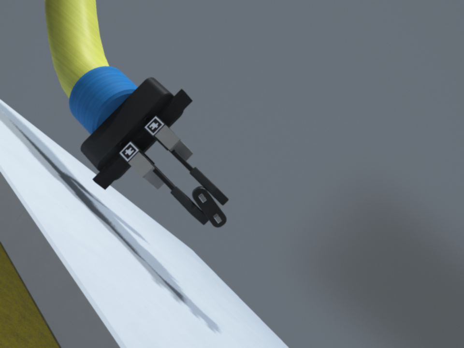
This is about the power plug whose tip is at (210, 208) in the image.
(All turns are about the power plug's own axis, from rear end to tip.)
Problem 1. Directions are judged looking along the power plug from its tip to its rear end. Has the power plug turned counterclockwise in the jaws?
no
